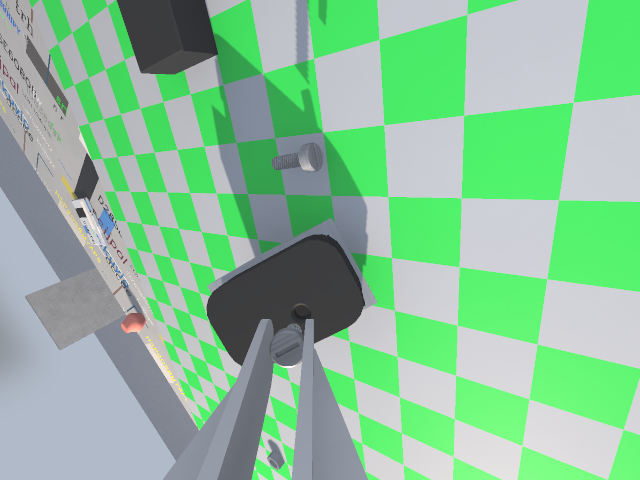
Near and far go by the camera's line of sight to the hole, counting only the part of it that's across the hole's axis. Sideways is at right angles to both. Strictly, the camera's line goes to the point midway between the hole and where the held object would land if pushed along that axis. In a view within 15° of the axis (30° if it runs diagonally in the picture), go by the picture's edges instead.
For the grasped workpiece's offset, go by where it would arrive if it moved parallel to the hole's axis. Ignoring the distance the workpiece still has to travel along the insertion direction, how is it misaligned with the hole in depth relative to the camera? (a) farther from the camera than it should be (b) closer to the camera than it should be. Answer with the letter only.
a

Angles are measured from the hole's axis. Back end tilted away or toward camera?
toward

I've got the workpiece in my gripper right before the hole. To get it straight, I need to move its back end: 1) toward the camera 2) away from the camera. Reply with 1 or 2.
2

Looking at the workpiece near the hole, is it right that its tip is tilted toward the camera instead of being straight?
No
